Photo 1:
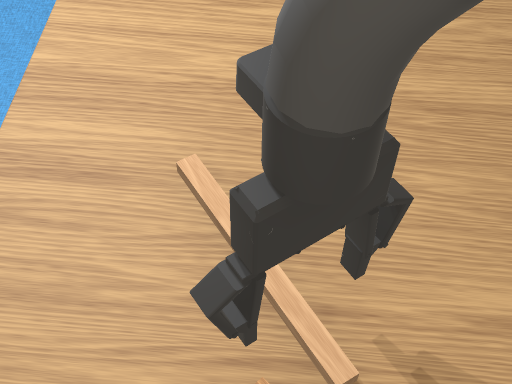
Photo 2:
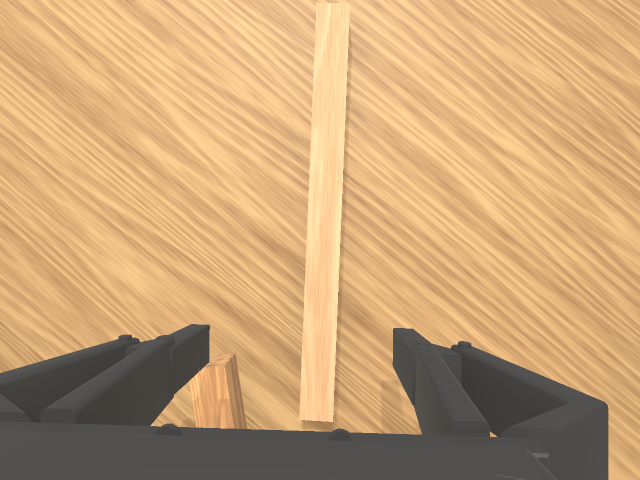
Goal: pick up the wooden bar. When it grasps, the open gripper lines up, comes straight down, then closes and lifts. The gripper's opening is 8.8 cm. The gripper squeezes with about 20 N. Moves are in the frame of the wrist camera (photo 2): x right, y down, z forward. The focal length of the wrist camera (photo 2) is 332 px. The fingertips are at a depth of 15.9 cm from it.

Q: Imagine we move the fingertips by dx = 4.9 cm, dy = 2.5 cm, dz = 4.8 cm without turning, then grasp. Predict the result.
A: A finger hits the wooden bar on the way in.
